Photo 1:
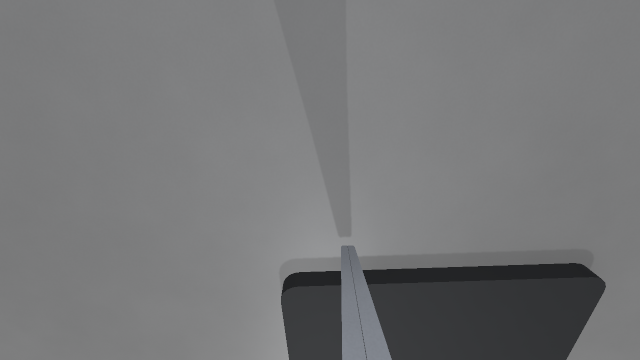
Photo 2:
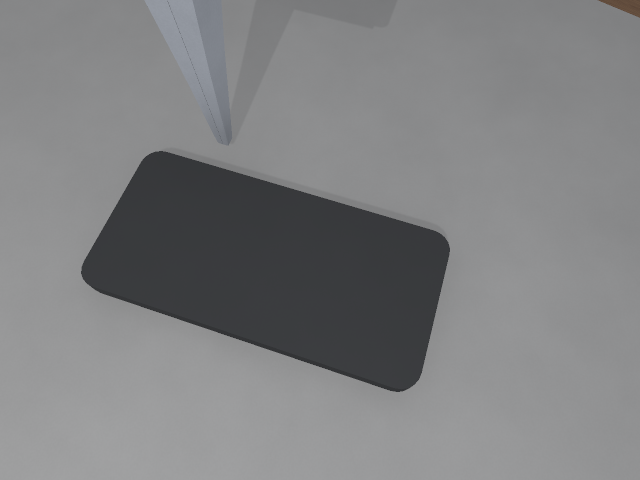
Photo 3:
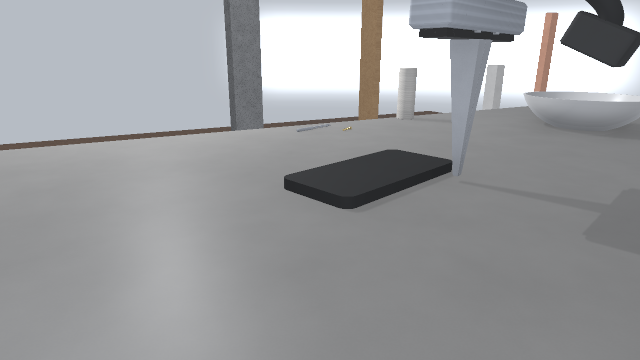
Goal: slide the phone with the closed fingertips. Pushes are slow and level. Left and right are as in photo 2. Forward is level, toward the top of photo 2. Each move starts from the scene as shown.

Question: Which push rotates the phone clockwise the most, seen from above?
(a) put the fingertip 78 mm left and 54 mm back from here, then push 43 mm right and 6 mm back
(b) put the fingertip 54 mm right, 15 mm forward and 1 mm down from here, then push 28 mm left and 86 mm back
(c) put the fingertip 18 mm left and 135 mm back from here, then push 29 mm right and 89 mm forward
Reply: (c)

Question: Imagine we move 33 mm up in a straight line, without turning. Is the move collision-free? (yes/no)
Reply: yes

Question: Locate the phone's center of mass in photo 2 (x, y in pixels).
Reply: (269, 261)

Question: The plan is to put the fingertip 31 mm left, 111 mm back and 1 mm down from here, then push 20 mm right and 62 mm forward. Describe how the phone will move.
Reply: It slides, and turns clockwise by about 25° (seen from above).

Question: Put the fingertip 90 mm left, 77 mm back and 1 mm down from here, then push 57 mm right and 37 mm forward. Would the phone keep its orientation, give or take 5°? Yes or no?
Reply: No

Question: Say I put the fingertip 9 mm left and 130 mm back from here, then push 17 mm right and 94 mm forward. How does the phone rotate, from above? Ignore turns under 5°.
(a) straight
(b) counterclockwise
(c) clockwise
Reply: c

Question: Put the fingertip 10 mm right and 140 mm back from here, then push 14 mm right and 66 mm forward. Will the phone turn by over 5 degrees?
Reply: No.

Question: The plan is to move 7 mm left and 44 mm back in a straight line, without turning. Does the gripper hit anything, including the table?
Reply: Yes.

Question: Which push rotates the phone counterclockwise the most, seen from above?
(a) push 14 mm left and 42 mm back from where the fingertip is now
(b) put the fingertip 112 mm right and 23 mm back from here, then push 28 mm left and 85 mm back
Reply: (a)

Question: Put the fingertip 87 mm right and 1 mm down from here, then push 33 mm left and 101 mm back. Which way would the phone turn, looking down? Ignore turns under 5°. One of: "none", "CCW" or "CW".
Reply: CW
